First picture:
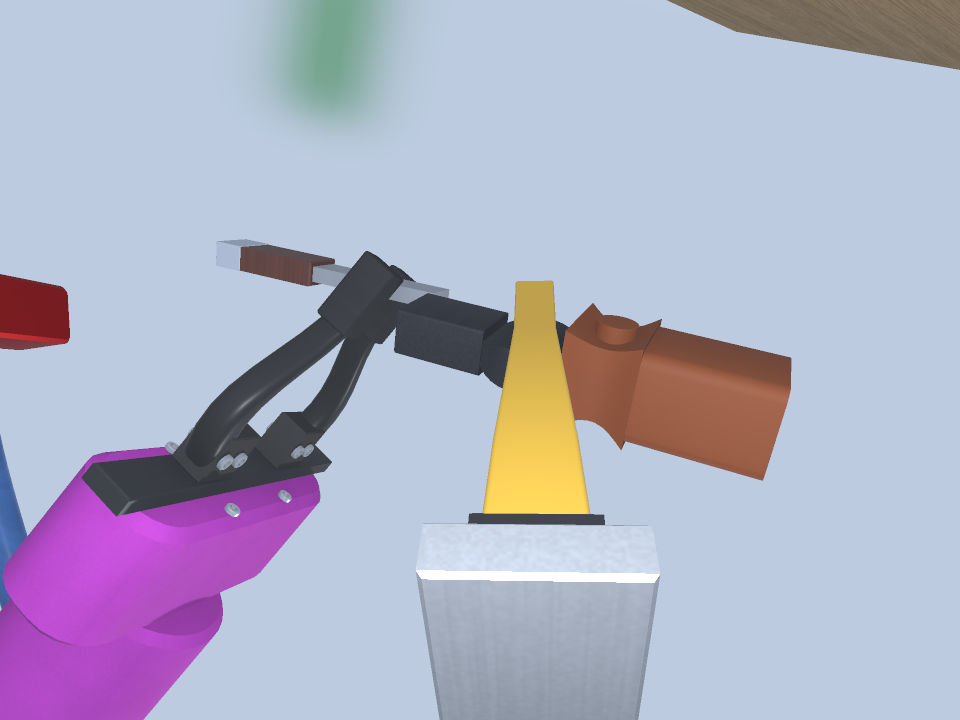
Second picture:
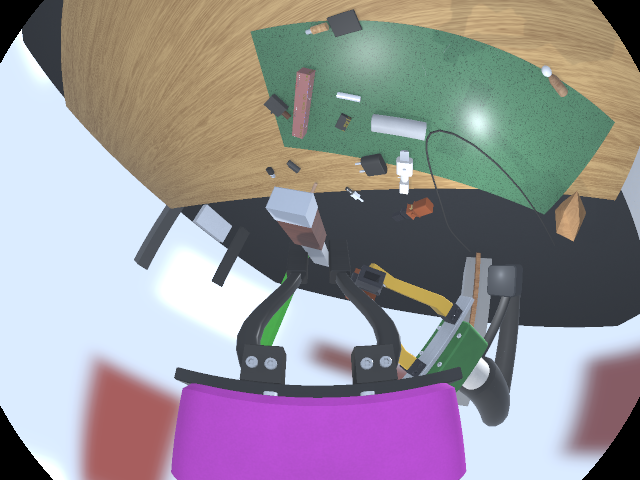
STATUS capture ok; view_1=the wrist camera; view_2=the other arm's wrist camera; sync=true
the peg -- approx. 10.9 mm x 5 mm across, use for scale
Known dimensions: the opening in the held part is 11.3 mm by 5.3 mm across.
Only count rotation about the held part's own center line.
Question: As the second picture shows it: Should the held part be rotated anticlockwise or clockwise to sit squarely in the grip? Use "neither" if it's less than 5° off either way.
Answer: clockwise

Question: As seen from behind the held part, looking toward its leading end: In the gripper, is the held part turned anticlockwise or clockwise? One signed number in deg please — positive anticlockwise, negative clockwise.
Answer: -17
